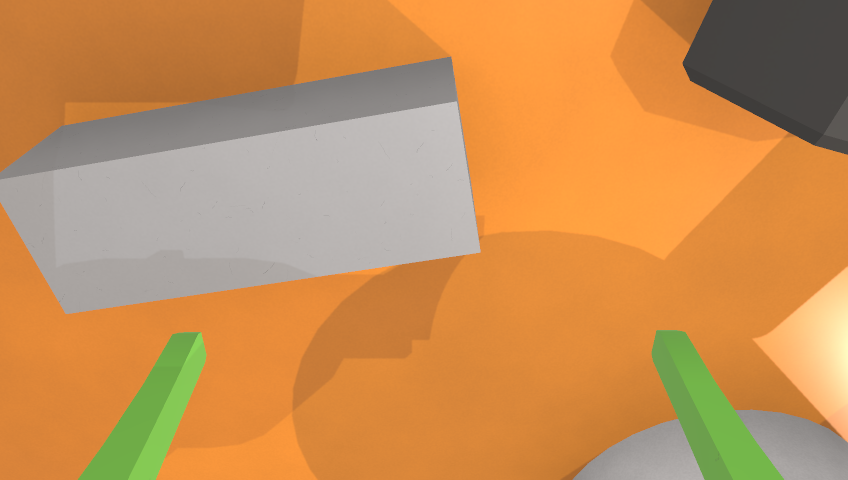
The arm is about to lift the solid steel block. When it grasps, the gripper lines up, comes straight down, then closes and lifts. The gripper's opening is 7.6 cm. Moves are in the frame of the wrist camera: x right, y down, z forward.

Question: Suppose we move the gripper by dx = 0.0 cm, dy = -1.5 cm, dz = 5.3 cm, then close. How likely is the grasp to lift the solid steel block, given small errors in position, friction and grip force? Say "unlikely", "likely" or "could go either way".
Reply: unlikely

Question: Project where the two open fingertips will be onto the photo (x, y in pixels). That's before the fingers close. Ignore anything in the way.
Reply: (277, 250) and (580, 248)

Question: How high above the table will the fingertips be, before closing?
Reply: 3.0 cm
